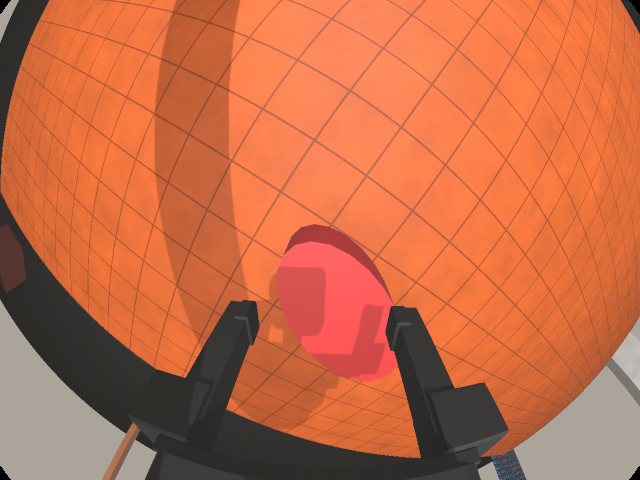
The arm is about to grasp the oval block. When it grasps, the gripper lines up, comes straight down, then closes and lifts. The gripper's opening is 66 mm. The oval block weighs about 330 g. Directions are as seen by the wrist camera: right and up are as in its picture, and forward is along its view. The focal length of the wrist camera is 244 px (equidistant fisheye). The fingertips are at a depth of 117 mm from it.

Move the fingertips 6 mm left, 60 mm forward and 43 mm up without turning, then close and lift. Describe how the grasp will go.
It slips out as the fingers close.

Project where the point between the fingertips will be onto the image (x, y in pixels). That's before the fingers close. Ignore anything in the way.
(314, 235)

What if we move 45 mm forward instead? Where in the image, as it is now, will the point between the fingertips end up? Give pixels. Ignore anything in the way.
(322, 298)

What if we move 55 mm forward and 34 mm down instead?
(321, 338)

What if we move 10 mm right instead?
(343, 319)

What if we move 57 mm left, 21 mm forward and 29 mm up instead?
(227, 257)
